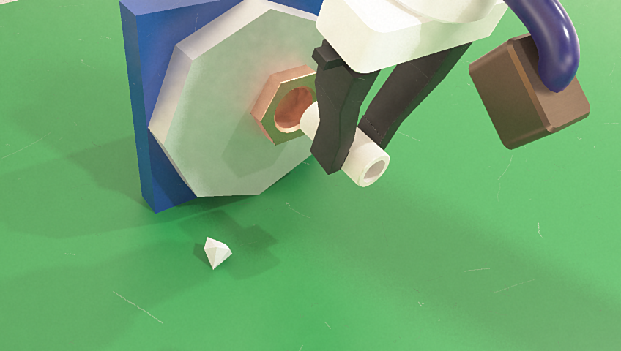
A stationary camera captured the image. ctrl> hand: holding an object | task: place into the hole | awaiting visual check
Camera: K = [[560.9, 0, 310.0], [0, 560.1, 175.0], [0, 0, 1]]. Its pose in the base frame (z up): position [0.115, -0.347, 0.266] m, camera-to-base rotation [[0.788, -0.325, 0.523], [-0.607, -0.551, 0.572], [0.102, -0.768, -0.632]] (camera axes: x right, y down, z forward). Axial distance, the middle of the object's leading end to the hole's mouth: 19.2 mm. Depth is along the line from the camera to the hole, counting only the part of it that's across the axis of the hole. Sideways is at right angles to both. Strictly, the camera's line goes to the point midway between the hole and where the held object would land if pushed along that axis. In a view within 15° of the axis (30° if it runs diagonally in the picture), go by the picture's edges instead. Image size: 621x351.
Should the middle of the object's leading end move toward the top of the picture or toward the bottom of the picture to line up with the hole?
Down
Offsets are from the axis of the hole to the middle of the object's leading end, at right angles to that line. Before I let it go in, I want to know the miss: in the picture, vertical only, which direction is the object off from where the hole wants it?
Up
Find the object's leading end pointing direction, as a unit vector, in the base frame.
[-0.03, 0.99, 0.13]
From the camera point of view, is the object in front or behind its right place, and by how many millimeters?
In front, 5.0 mm
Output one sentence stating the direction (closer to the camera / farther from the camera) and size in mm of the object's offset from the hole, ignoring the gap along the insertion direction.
The object is 5.0 mm closer to the camera.
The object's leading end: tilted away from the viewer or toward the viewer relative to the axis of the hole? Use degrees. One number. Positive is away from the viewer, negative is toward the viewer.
-6
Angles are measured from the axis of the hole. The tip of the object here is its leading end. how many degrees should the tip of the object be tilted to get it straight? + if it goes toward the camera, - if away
-6°
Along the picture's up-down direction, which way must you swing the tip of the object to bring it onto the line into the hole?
Downward
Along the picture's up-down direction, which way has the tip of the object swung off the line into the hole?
Upward
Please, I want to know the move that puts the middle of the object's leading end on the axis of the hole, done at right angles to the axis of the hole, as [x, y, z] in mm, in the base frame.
[0.2, 0.0, -6.8]
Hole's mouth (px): x=295, y=109
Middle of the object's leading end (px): x=315, y=115
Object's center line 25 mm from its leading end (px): x=341, y=140
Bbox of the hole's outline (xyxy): [276, 89, 314, 129]
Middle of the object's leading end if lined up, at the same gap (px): x=314, y=125
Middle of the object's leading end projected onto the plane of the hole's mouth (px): x=296, y=100
